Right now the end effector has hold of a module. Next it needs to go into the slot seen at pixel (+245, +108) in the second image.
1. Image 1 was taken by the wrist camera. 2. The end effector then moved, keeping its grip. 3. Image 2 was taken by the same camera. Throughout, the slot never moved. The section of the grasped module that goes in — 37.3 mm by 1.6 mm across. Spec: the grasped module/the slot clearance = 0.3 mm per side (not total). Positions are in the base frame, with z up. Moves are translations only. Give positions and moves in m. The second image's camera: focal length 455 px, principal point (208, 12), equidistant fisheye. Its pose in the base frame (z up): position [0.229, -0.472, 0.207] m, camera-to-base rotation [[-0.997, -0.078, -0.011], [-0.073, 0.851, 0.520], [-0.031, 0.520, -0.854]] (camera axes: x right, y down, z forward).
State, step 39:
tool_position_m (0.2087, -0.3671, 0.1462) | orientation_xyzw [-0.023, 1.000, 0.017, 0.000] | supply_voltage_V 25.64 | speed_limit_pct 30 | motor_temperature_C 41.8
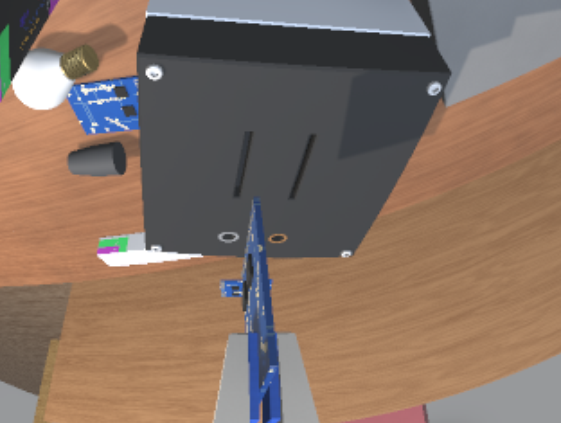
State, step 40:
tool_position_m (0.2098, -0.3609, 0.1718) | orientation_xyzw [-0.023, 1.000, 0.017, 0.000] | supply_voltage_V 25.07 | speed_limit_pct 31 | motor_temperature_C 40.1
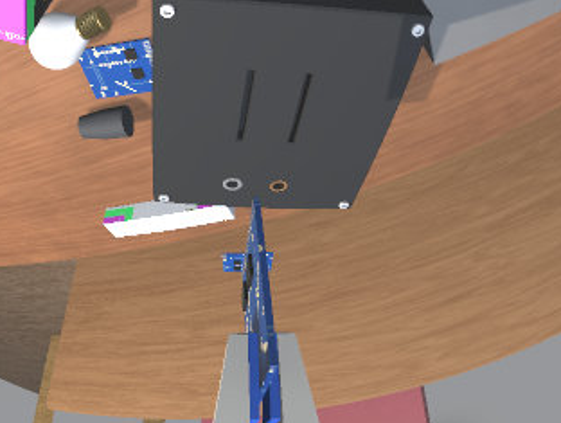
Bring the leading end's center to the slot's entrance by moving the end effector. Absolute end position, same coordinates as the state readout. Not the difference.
(0.2081, -0.3523, 0.1078)

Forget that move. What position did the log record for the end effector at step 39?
(0.2087, -0.3671, 0.1462)
